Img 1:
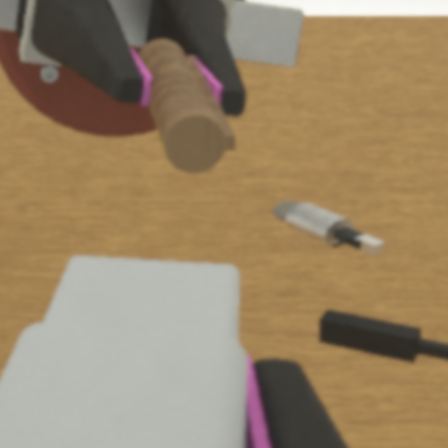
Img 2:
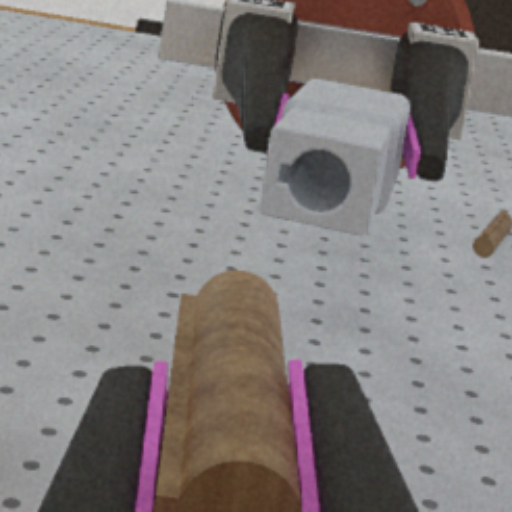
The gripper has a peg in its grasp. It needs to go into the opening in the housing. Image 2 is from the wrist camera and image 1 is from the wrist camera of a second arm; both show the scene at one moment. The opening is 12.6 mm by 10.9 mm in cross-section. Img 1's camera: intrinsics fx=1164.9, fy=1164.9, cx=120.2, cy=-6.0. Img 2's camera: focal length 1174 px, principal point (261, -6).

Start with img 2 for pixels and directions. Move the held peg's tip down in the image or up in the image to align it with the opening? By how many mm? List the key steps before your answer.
Tip at (236, 312), opening at (318, 181)
Gap along the axis ≈ 63.5 mm
Pushed straight in, it lands at (319, 182)
Its miss has a component of 0.4 px down in the image
Scale that way ≈ 5.72 px/mm
Offset = 0.4 / 5.72 = 0.1 mm
Answer: 0.1 mm up
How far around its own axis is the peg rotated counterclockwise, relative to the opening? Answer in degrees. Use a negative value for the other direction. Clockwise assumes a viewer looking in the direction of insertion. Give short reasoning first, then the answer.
Across its tip, its midline runs from (186, 304) to (285, 319)
Matched to the opening, that would run from (186, 304) to (285, 319)
So it's rolled about 0°
Answer: 0
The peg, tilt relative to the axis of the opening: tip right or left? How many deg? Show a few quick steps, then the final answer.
Tip at (236, 312)
30 mm back along its center line: (237, 427)
If it were straight, that would be at (164, 424)
The difference has a component of 71.2 px right
At about 10.38 px/mm, that's 71.2 / 10.38 = 6.9 mm
Its back end leans asin(6.9 / 30) = 13° that way, so its tip points left
Answer: 13° left
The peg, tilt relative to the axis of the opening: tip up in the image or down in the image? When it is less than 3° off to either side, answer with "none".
none
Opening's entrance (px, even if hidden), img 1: (153, 324)
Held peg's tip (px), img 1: (195, 144)
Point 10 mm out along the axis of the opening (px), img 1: (162, 285)
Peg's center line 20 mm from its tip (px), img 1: (178, 105)
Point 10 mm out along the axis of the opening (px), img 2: (309, 196)
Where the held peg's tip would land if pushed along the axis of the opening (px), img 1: (152, 324)
